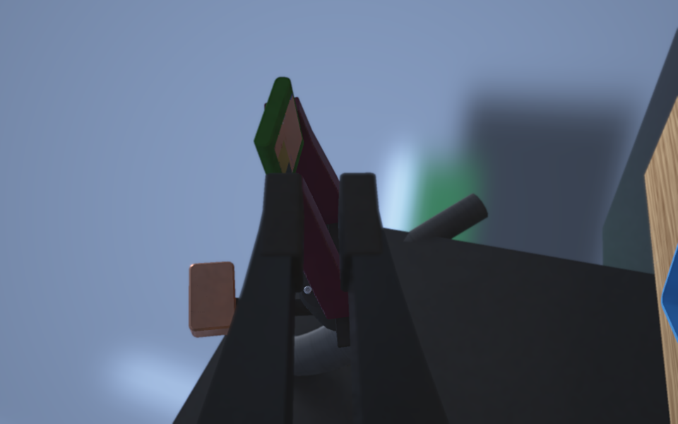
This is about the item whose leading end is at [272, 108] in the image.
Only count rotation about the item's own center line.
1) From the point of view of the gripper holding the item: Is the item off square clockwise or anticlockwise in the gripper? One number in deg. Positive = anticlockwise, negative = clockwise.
+16
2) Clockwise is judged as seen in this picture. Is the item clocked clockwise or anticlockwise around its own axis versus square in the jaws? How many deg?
Clockwise, 16 deg
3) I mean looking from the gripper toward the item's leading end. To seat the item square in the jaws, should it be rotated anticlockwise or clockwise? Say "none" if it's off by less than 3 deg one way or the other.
Clockwise
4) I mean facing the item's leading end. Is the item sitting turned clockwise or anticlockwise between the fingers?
Clockwise
